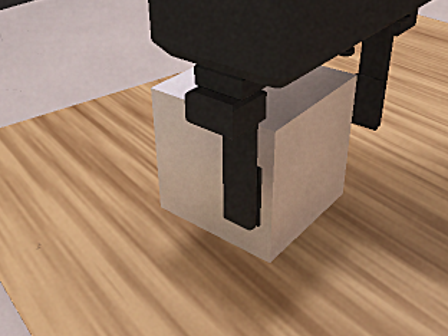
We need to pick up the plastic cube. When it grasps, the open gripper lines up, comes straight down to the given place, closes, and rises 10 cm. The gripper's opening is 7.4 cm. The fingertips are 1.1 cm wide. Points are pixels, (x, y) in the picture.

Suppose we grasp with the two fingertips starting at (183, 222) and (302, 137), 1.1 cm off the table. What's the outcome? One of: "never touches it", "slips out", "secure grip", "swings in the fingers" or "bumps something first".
secure grip
